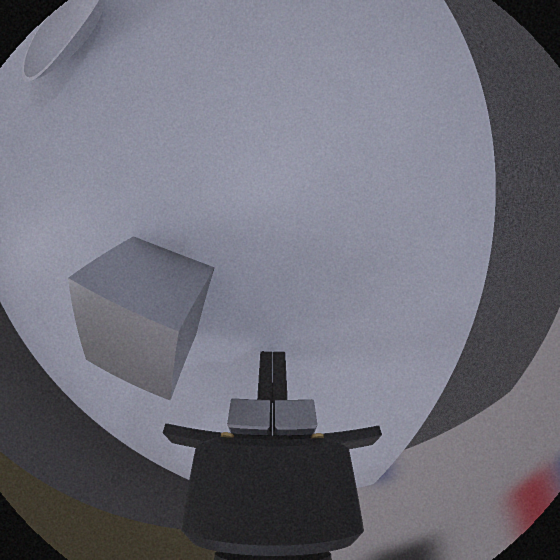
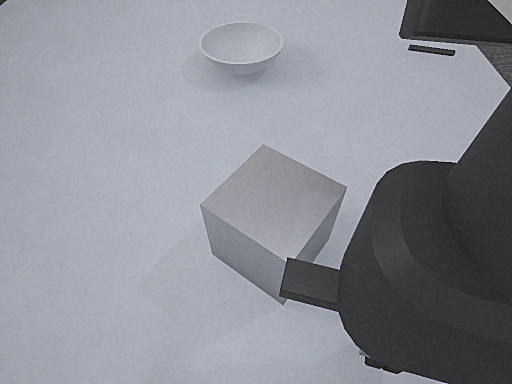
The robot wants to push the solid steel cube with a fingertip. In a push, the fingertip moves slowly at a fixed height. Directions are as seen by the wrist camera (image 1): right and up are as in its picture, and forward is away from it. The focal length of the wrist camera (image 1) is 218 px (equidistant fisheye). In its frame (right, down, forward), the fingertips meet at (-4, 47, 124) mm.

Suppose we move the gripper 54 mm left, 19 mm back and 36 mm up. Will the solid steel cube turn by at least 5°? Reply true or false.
false

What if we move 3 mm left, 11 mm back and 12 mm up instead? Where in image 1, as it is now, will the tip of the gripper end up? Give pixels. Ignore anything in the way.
(266, 344)

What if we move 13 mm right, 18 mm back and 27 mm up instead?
(298, 320)

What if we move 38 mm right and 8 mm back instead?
(338, 361)

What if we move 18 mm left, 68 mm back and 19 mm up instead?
(201, 375)

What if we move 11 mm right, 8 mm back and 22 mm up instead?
(292, 326)

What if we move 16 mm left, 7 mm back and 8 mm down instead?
(244, 374)

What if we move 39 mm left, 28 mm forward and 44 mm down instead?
(225, 395)
